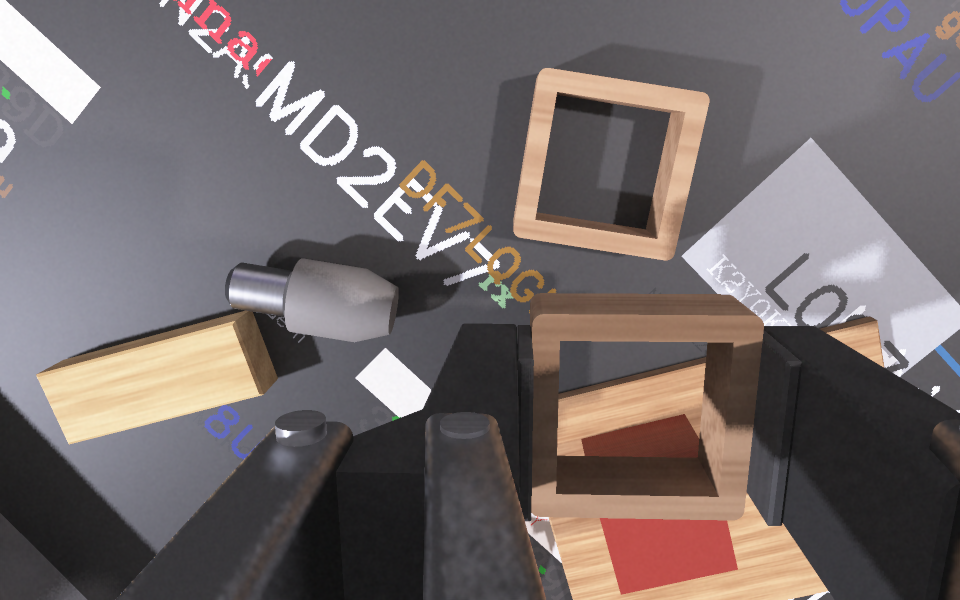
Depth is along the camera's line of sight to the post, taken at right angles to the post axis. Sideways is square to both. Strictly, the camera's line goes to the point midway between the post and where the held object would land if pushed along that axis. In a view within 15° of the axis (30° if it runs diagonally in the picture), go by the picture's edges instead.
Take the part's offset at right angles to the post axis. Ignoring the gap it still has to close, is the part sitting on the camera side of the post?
Yes
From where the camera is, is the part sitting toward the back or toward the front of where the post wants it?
front
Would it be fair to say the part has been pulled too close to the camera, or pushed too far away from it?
pulled
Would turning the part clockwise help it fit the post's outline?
No.
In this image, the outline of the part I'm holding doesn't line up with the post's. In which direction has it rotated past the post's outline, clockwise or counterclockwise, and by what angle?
Clockwise, 15.8°.
